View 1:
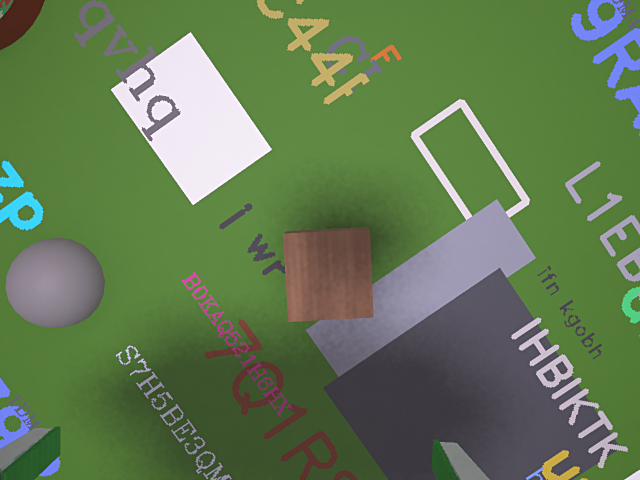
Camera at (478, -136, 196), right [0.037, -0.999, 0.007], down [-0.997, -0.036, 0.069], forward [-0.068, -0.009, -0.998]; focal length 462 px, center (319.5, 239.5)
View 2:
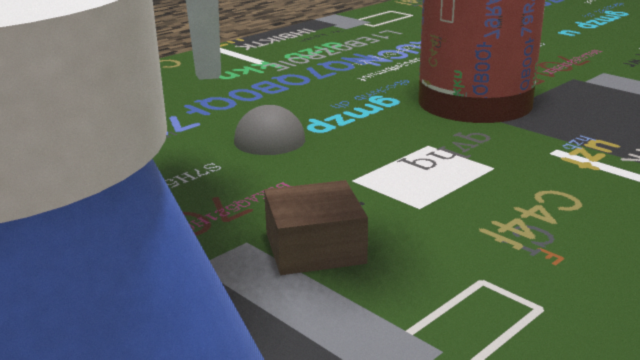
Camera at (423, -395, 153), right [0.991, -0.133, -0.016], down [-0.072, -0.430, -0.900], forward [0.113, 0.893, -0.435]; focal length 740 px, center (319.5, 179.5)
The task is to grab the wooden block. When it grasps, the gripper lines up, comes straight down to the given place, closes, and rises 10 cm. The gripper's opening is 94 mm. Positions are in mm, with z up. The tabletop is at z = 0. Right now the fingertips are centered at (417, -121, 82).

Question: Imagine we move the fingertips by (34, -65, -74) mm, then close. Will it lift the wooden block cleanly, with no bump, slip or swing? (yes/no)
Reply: no

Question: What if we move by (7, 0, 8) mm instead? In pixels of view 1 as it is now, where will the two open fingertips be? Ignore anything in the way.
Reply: (42, 428) and (441, 442)
